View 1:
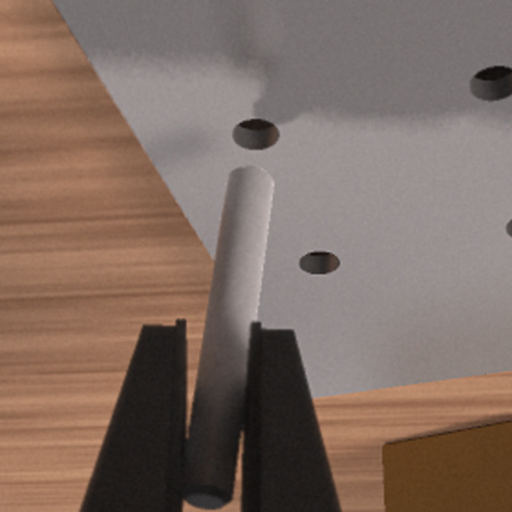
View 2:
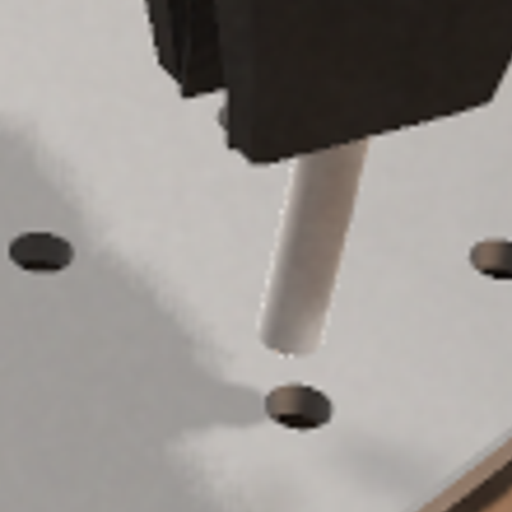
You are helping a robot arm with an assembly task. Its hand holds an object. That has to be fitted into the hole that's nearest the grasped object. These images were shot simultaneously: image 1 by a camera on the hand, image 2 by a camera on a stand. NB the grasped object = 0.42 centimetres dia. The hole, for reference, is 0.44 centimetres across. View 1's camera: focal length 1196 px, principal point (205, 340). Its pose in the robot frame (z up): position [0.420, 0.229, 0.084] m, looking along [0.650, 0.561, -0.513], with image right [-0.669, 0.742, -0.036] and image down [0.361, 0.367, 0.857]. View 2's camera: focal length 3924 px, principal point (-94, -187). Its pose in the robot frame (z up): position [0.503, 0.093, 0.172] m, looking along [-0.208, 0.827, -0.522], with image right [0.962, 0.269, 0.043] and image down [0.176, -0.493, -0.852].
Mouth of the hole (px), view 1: (255, 134)
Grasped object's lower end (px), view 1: (251, 176)
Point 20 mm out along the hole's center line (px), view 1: (252, 317)
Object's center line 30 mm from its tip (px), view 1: (206, 487)
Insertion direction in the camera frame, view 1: [0.04, -0.86, 0.51]
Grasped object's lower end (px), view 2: (288, 340)
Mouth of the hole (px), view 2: (298, 407)
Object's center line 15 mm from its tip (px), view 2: (330, 158)
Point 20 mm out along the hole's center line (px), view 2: (330, 153)
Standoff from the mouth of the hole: 6.3 mm
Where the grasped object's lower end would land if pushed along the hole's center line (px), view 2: (279, 417)
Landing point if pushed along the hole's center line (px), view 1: (252, 122)
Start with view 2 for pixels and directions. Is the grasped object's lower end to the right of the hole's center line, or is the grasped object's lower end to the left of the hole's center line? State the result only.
Left
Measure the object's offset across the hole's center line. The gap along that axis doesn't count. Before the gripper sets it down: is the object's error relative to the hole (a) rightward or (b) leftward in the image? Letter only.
b
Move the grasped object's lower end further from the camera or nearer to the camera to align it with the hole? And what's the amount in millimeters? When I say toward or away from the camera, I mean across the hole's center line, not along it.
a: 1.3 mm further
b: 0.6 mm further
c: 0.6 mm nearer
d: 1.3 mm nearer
a
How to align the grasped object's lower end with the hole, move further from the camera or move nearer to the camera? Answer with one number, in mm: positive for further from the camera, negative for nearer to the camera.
1.3
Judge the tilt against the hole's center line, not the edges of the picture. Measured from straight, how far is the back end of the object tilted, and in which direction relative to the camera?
4°, toward the camera
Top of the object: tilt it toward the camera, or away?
Away
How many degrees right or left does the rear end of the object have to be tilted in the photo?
5° left.
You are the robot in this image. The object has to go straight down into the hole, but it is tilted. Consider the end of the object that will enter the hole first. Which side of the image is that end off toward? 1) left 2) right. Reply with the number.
1
